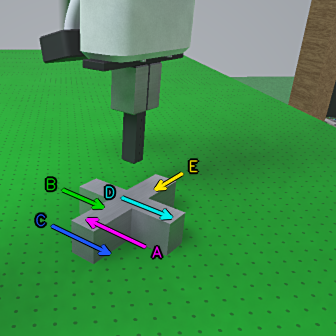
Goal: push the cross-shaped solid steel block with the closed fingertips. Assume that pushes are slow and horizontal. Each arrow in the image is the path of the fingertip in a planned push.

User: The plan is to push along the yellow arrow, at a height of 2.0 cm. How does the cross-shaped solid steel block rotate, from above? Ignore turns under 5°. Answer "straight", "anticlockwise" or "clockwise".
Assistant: straight
